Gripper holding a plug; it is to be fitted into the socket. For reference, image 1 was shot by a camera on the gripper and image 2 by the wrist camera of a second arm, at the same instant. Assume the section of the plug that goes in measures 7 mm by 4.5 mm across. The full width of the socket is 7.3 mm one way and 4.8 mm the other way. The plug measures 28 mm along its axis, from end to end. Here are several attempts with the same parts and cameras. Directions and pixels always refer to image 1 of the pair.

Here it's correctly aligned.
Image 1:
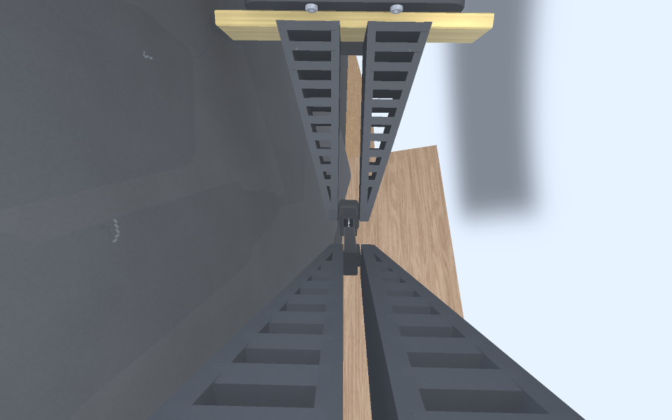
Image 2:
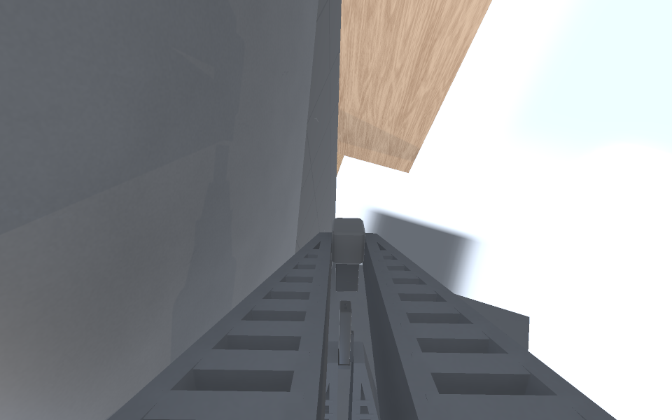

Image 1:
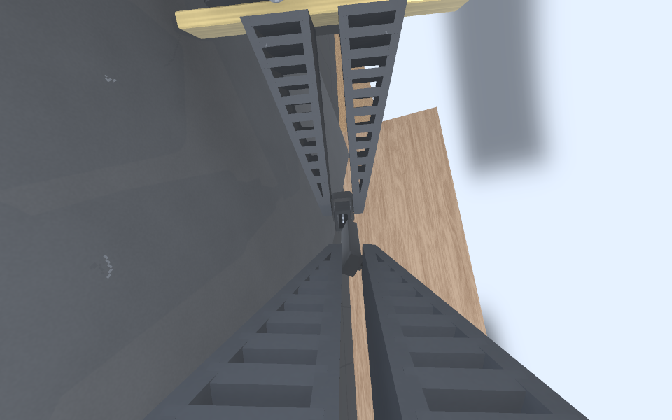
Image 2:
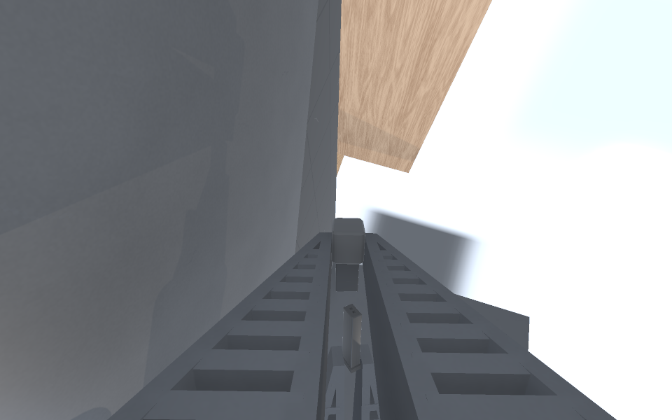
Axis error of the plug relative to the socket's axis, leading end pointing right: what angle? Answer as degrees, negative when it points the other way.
-1
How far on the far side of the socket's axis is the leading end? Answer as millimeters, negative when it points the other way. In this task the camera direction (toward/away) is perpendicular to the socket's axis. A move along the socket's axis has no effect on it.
-2
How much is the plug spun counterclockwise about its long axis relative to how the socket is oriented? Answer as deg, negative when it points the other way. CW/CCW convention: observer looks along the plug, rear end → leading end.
-30
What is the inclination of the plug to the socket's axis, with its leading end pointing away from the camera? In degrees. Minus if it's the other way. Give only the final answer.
-2
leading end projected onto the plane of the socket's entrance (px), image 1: (348, 217)

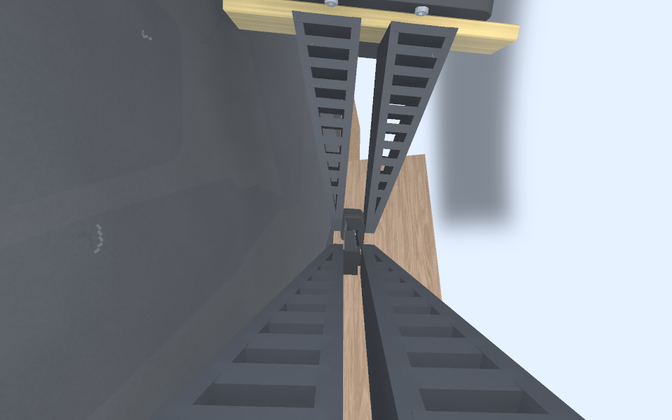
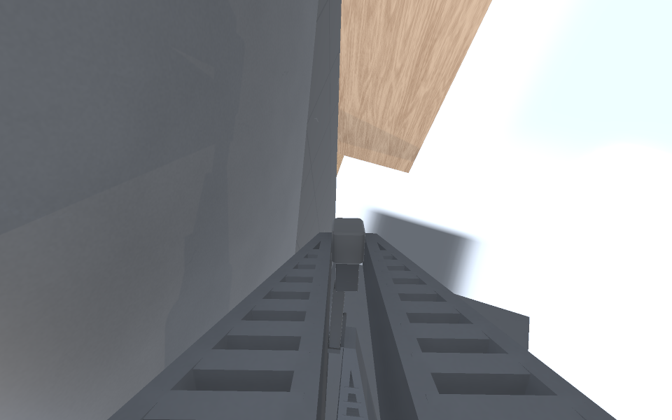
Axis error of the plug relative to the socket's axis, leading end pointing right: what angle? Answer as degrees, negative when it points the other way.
2
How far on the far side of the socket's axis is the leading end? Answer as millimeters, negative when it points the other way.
-1
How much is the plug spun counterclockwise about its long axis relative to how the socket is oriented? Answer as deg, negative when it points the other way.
4
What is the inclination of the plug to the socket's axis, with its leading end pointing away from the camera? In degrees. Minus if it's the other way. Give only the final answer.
4
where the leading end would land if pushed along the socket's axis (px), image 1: (349, 237)

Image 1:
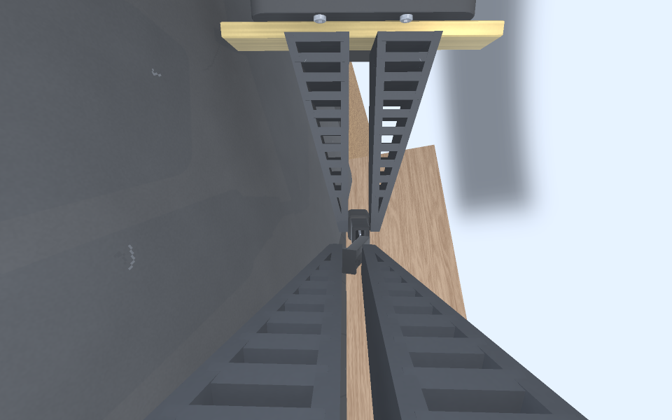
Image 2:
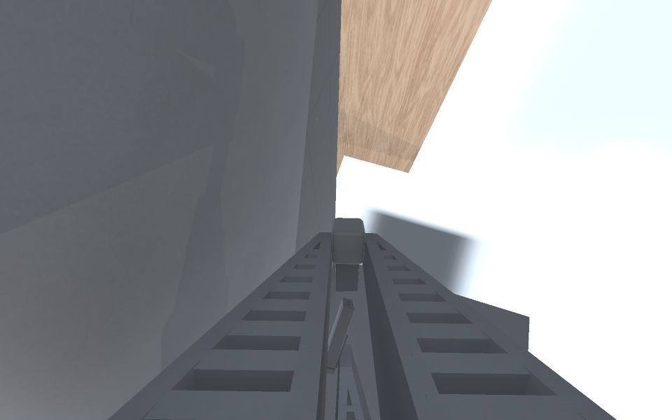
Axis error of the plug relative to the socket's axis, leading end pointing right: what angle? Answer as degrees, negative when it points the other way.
14
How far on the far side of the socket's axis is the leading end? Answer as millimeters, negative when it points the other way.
0
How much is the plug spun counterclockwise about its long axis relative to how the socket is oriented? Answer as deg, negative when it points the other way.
-1
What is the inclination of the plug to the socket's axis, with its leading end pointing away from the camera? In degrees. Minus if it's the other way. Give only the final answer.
13
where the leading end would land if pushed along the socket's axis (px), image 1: (363, 236)

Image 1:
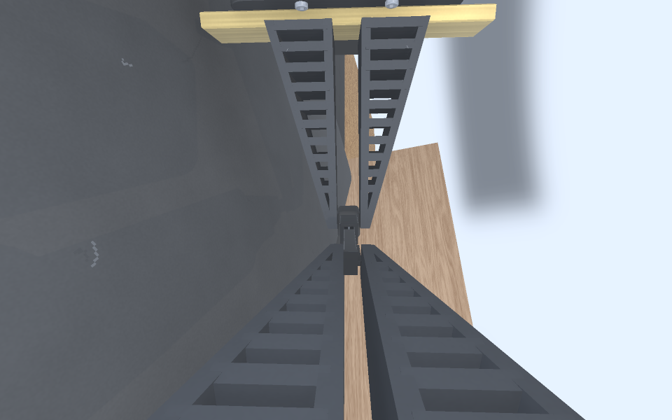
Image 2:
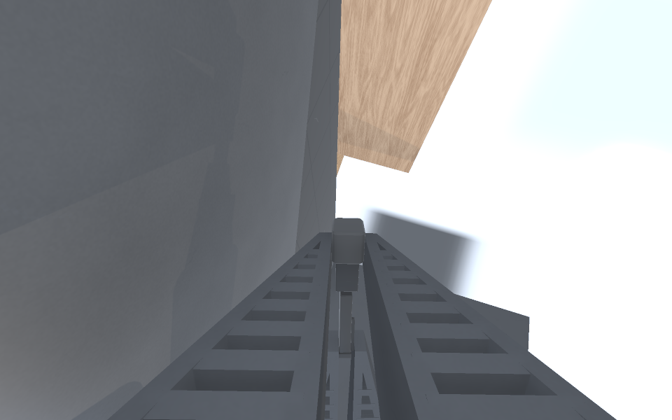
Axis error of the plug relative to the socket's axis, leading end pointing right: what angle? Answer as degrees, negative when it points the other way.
0
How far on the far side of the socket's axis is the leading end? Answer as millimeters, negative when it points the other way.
0
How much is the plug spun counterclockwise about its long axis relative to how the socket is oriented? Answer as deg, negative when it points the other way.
-2
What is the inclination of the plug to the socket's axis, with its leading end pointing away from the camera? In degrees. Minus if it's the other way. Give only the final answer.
3
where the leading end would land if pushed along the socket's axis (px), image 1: (349, 234)

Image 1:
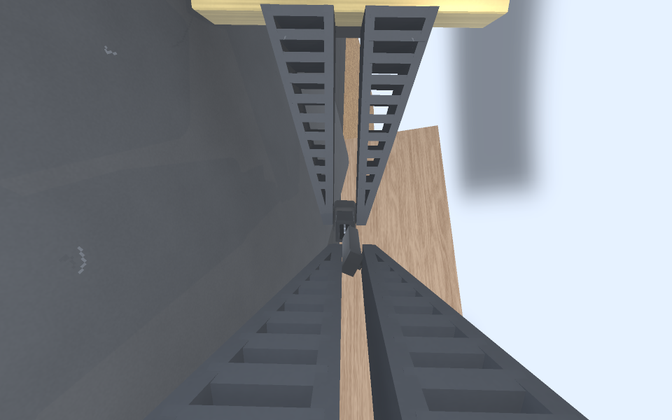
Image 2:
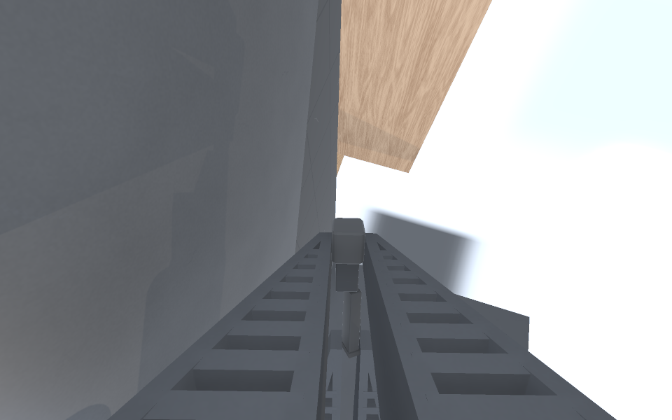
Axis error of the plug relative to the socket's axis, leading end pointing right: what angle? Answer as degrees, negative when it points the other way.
0
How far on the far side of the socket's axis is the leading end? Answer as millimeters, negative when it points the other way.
0
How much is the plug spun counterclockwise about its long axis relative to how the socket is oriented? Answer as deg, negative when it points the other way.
-23
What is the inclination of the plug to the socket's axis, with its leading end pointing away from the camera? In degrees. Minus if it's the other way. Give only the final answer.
4
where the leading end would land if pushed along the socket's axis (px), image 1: (350, 232)
